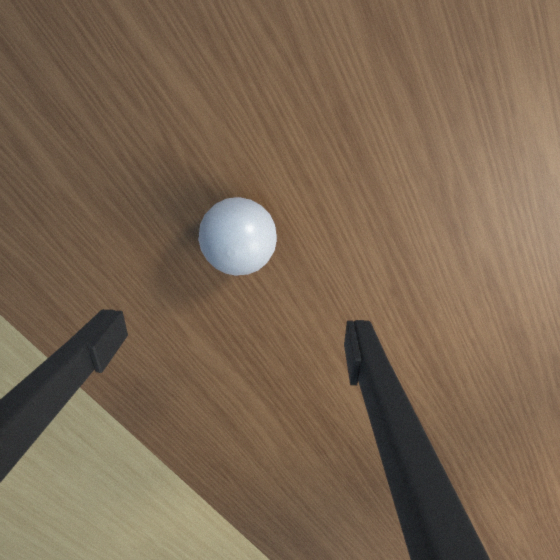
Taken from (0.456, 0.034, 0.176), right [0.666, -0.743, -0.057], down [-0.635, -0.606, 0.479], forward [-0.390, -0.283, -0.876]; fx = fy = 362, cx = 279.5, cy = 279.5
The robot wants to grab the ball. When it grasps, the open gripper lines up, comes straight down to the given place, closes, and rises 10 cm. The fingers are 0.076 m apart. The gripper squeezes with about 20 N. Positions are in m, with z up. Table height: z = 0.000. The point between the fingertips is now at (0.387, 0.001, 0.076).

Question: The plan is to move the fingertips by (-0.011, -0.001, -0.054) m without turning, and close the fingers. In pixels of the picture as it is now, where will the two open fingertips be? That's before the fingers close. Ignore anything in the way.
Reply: (163, 273) and (318, 279)

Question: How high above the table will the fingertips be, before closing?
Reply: 0.022 m

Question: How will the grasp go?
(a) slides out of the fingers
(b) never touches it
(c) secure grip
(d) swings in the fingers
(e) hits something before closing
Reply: a

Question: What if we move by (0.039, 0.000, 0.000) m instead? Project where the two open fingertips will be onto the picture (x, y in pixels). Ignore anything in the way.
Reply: (190, 247) and (442, 256)

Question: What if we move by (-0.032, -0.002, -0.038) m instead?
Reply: (130, 319) and (289, 325)

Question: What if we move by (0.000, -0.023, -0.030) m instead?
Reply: (200, 313) and (375, 320)

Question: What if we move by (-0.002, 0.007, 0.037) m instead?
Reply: (35, 395) and (332, 410)

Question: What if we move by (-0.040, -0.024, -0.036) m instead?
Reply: (159, 356) and (312, 363)

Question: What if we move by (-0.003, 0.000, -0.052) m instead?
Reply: (169, 263) and (328, 269)

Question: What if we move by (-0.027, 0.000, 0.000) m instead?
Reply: (90, 364) and (291, 374)
